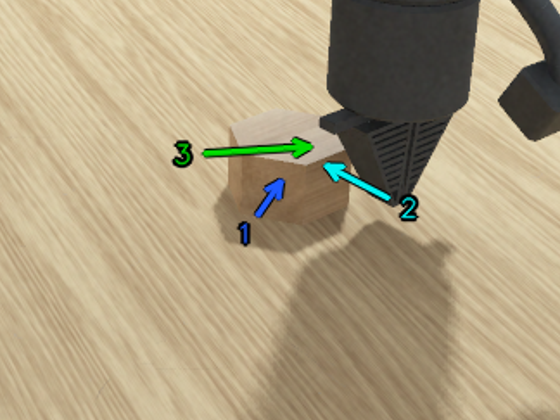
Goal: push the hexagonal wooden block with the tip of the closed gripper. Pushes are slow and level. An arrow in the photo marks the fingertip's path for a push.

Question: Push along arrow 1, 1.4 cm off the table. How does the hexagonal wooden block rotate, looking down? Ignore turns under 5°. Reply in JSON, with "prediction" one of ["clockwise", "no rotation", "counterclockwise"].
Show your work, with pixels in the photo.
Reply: The push goes from (258, 214) to (280, 182).
In the photo, it goes mostly up.
The center of mass is at (289, 165). Projected to the push's height, it's at (288, 170).
The push's line passes through the center of mass.
Pushing up, through the center of mass, slides it with almost no turn.
Answer: {"prediction": "no rotation"}
